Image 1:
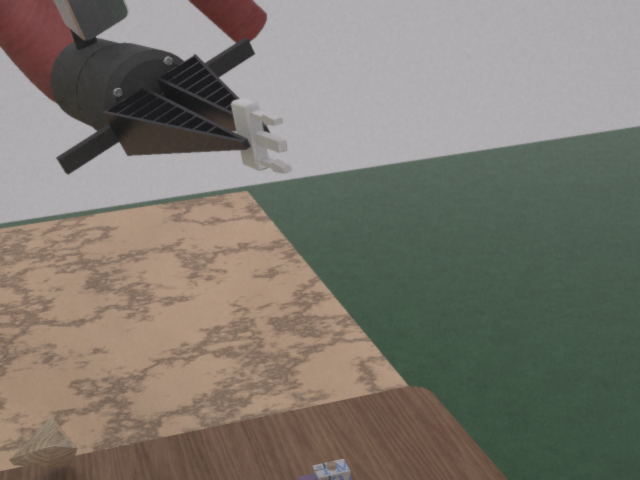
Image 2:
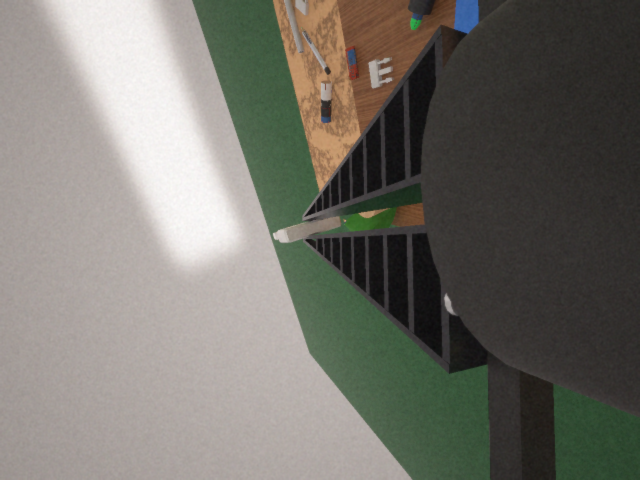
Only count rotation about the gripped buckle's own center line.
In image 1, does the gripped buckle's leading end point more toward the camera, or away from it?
toward
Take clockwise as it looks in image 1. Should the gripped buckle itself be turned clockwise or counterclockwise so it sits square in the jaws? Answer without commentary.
counterclockwise
